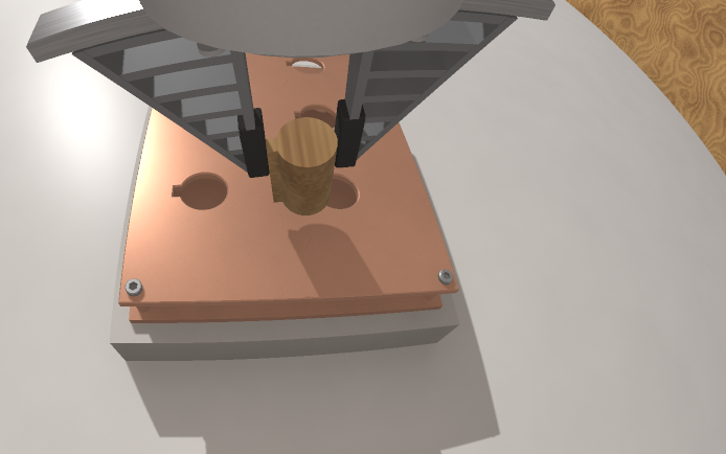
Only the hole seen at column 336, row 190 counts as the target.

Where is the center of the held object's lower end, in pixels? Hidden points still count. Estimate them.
(305, 193)
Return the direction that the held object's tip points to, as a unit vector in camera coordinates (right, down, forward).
[0.00, 0.34, 0.94]
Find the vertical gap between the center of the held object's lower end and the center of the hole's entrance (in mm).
10
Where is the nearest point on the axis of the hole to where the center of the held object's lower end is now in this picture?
(342, 174)
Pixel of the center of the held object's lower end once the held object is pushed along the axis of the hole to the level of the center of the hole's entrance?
(301, 209)
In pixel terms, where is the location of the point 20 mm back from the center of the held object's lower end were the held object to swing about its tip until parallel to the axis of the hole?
(314, 156)
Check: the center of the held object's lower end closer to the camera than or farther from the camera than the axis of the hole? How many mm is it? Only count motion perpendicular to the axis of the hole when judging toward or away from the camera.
15 mm closer
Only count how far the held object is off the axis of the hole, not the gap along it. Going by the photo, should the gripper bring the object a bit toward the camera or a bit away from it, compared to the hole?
A bit away from the camera, 15 mm.
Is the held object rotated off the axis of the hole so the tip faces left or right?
right
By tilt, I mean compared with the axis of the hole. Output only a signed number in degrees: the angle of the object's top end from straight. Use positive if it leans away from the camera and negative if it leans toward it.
-14
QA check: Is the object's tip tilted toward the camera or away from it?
The tip is tilted 14° away from the camera.
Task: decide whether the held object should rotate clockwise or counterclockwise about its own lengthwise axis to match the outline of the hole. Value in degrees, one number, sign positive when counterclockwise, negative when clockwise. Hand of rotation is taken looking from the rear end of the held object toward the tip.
-2
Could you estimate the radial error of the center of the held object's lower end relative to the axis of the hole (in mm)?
19
